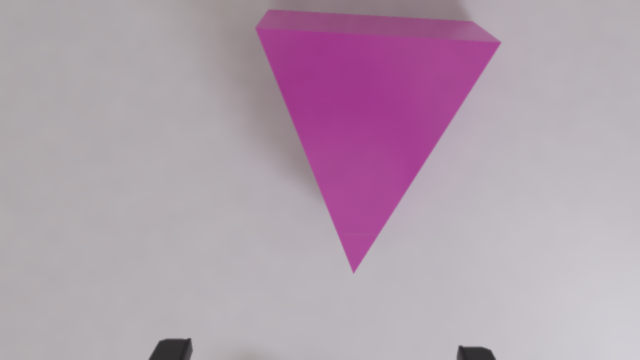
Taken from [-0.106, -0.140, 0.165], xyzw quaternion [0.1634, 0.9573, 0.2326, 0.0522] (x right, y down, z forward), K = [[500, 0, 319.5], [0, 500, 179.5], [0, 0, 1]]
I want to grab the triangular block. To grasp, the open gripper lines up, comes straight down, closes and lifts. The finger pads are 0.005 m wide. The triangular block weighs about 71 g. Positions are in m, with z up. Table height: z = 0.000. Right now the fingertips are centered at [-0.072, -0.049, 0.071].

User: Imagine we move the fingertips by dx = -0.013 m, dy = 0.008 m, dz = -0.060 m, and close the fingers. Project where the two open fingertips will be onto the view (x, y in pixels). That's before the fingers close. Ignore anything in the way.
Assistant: [274, 228] and [460, 232]

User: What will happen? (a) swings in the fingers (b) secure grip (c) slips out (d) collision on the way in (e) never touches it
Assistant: b

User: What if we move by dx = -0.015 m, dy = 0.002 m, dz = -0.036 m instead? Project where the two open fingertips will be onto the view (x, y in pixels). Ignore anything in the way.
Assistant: [264, 254] and [479, 259]

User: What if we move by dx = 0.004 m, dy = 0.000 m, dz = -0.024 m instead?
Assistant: [201, 287] and [427, 292]
